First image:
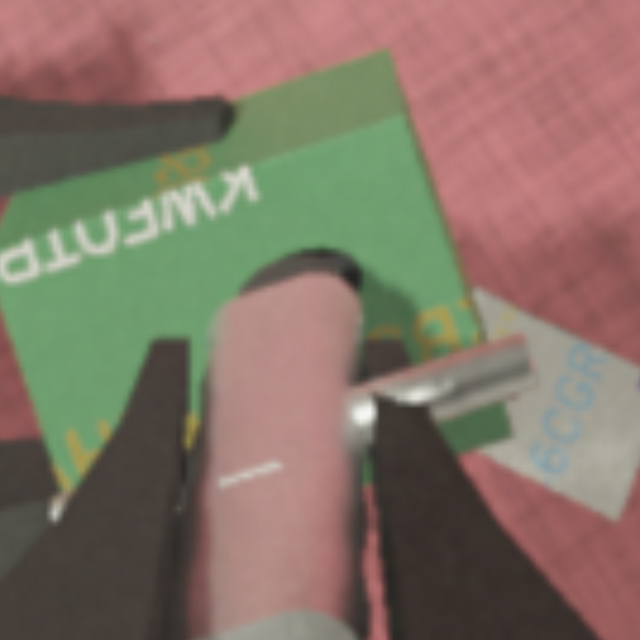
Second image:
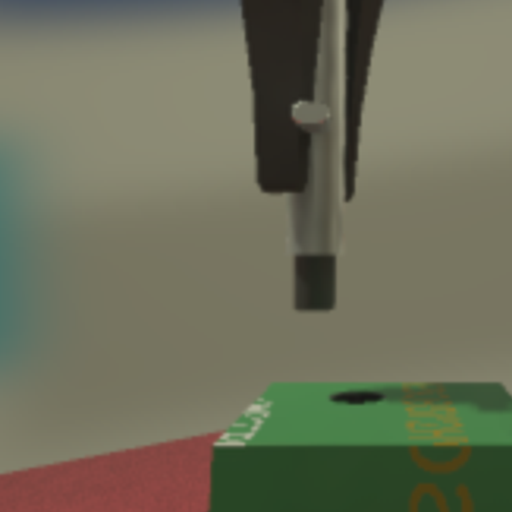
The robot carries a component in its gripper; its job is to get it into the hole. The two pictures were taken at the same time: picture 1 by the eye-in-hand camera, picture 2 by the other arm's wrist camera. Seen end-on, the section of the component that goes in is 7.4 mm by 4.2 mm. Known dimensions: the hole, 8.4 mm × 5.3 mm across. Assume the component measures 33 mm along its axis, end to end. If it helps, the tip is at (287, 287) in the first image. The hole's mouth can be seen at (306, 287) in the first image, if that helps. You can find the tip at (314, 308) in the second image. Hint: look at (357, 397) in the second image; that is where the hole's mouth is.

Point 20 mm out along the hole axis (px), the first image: (308, 459)
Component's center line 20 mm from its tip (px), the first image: (274, 481)
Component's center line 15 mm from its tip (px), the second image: (317, 157)
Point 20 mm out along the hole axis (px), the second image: (358, 188)
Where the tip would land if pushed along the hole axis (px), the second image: (312, 396)
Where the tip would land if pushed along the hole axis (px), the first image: (288, 231)

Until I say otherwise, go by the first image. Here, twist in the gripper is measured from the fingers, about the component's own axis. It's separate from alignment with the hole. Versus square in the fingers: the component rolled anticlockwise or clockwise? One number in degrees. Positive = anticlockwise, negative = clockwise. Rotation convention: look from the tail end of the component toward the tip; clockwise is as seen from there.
20.4

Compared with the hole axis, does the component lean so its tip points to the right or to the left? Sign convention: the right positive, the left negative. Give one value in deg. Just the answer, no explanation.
1.6

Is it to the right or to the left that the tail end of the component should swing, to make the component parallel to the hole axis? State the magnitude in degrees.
1.6° right

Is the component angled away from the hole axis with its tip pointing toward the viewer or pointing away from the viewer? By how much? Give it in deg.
0.6° toward

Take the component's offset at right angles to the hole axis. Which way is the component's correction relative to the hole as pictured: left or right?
Right

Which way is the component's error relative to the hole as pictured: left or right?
Left

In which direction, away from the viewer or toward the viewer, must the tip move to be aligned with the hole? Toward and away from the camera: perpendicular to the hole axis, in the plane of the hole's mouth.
Away

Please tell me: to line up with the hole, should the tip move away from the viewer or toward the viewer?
Away

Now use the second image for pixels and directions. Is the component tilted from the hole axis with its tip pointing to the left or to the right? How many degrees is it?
0.1° right
